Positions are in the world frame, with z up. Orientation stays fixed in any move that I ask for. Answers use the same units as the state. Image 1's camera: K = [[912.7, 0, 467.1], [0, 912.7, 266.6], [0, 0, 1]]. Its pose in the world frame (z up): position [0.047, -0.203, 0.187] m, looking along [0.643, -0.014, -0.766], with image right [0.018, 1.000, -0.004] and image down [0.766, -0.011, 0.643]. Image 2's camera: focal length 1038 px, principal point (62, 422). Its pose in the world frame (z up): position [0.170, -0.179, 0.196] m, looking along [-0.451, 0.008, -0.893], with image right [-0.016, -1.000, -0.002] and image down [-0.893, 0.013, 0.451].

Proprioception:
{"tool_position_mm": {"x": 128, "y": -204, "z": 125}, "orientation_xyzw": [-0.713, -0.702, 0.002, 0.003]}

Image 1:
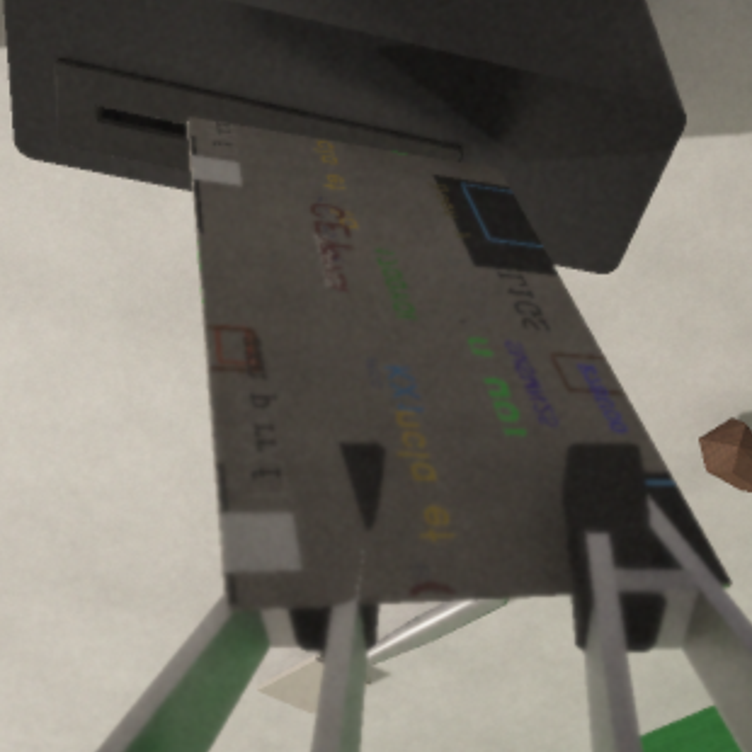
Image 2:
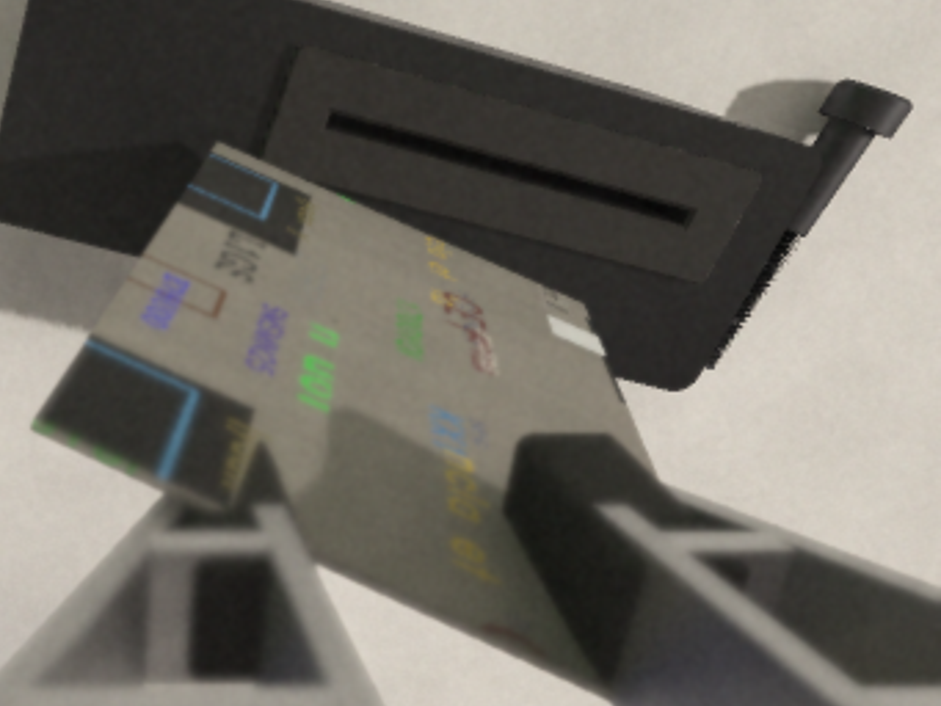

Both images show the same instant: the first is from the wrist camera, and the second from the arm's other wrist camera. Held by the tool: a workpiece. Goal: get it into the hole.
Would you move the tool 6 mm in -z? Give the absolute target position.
{"x": 128, "y": -204, "z": 119}

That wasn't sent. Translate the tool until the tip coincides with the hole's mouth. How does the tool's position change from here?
{"x": 5, "y": -18, "z": -8}
